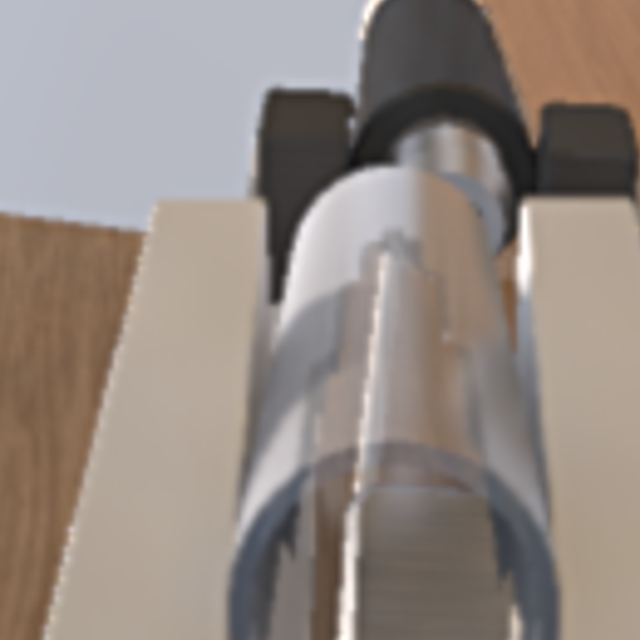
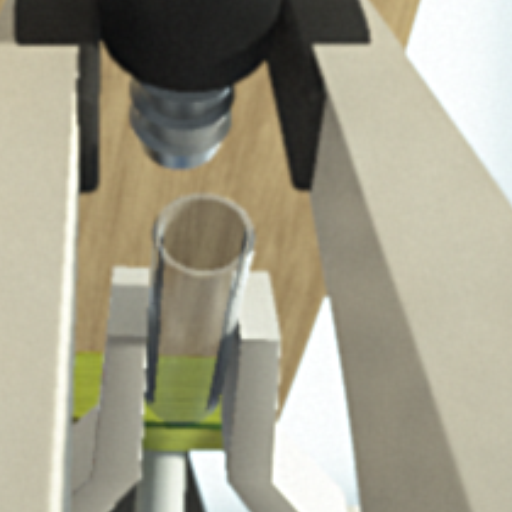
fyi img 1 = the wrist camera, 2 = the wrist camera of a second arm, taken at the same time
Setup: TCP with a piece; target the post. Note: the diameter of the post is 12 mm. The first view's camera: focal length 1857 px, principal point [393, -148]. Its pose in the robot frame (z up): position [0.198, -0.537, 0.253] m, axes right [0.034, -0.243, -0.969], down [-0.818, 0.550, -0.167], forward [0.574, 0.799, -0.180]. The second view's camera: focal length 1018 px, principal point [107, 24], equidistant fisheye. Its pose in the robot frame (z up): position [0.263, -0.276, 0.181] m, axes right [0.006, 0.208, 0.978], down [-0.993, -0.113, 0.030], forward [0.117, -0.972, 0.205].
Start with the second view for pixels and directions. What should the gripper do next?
Move the piece 4.5 mm left and 4.3 mm to the near side. Then guide it straight on.
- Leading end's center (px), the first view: [393, 265]
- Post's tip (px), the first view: [449, 226]
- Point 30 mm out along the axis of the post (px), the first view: [462, 334]
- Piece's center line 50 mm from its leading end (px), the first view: [393, 568]
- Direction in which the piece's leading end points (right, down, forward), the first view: [0.00, -0.05, 1.00]
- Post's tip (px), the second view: [178, 138]
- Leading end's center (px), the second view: [203, 233]
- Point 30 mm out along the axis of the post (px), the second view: [167, 269]
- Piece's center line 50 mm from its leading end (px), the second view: [183, 381]
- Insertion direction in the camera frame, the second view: [0.00, -0.70, -0.71]
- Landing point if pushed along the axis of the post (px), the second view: [218, 114]
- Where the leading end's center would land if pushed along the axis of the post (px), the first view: [393, 180]
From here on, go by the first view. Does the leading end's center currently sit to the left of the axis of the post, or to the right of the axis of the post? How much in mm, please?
Left, 4.8 mm
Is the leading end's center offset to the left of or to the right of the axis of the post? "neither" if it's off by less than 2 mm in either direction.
Left
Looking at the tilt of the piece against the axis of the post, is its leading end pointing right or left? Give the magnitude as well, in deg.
0°
